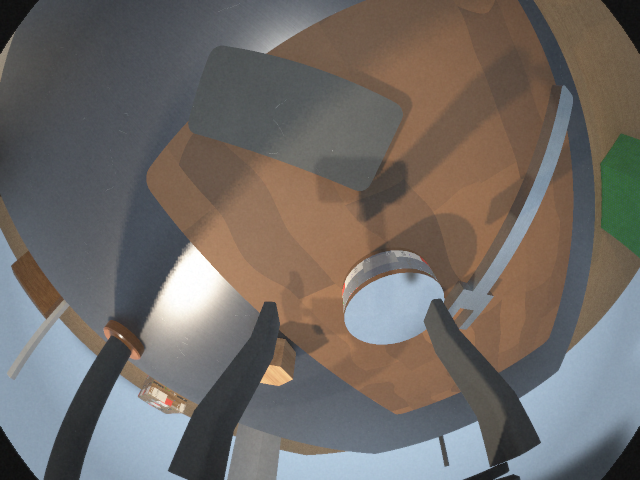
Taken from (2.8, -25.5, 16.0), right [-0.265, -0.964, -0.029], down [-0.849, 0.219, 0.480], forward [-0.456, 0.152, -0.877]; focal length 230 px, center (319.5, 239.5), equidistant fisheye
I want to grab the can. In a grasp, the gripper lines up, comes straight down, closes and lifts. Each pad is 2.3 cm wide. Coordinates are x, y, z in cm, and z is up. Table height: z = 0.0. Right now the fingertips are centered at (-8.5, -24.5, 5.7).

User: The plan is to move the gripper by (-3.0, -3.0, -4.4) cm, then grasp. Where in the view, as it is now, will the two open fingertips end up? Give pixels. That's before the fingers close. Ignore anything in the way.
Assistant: (332, 294) and (441, 290)

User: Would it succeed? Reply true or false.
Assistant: true

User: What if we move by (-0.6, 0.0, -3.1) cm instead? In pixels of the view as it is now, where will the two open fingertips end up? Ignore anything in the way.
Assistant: (287, 290) and (415, 289)

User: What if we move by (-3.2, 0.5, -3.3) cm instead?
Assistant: (293, 311) and (409, 309)
